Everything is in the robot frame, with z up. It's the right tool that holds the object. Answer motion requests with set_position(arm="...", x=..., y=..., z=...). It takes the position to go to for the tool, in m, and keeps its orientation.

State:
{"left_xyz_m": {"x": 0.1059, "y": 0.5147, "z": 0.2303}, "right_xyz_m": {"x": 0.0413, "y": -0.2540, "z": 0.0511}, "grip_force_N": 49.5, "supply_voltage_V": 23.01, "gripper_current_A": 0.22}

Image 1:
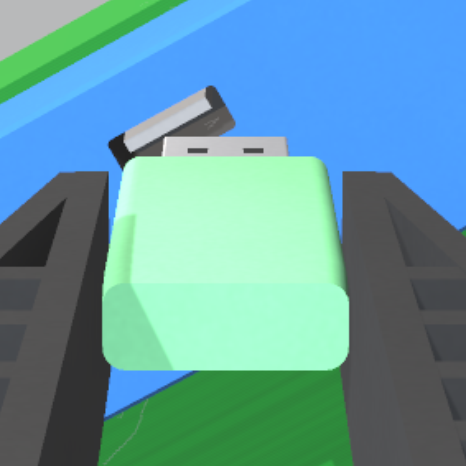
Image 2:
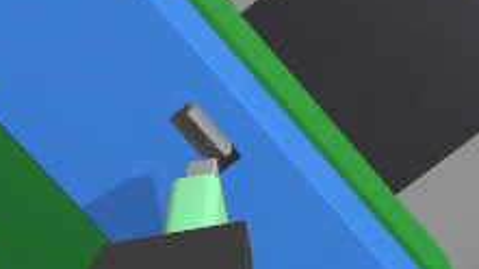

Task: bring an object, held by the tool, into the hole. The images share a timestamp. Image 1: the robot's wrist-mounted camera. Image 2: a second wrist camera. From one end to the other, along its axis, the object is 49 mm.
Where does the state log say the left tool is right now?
{"x": 0.1059, "y": 0.5147, "z": 0.2303}
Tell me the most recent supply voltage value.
23.01 V
